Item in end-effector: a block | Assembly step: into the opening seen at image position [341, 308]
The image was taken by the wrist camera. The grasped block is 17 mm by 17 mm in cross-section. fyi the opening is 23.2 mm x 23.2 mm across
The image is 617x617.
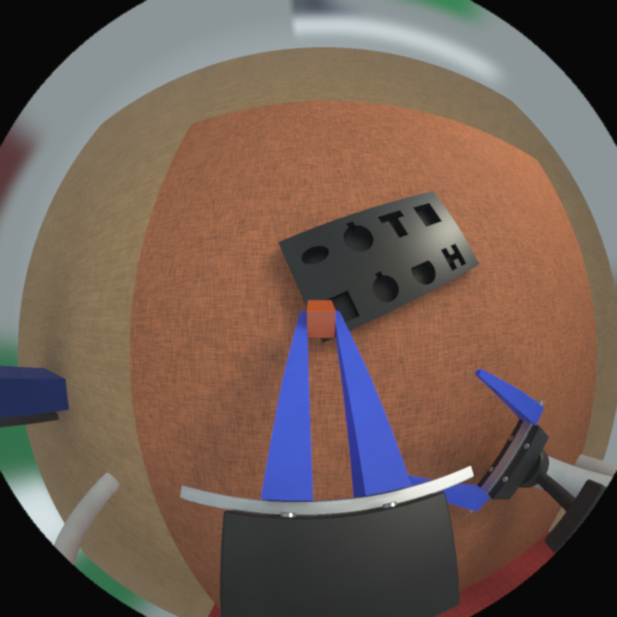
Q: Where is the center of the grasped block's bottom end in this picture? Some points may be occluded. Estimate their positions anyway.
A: (319, 311)
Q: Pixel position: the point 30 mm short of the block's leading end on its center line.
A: (320, 323)
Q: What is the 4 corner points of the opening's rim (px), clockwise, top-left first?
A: (322, 301), (347, 290), (359, 315), (333, 327)
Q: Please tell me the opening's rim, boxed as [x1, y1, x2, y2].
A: [322, 290, 359, 327]
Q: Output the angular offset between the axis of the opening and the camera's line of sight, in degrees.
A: 12°
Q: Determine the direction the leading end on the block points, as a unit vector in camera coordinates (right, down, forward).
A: [0.02, -0.22, 0.97]
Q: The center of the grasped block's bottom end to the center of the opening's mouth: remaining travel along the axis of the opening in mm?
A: Unclear when looking along the axis: probably 4 to 22 mm. A side view would help.
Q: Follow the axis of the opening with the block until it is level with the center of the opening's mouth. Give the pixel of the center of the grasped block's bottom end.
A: (319, 314)
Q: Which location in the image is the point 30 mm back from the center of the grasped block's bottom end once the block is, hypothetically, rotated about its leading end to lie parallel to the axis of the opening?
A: (319, 303)
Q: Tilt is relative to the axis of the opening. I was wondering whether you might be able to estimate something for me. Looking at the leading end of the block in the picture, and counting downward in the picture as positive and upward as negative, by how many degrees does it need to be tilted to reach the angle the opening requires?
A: +23°
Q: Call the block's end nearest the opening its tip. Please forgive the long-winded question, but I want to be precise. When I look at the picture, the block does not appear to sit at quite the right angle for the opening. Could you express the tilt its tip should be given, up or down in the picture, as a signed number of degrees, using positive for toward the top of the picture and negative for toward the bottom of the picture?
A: -23°
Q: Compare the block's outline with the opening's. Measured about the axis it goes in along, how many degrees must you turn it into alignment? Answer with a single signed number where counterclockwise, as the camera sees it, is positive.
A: +24 degrees
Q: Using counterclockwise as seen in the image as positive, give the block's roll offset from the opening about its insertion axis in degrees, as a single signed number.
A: -24
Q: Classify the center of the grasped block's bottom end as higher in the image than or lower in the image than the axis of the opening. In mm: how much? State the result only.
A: Lower, 4.1 mm
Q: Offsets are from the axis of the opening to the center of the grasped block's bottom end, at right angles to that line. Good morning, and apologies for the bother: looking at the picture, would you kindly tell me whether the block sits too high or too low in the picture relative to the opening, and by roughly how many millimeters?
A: Too low, by 4.1 mm
